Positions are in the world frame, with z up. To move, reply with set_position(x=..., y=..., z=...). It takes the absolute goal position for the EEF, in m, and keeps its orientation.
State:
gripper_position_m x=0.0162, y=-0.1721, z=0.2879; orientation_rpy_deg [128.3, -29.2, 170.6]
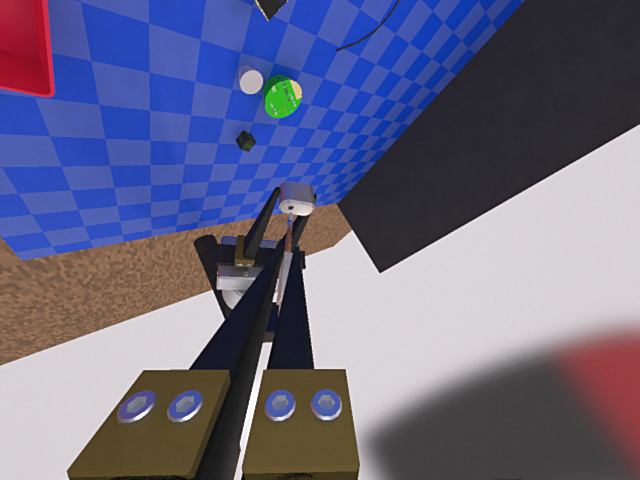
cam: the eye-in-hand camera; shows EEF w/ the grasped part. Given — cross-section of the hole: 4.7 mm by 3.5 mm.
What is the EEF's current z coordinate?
0.2879 m
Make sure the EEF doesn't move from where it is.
set_position(x=0.0162, y=-0.1721, z=0.2879)
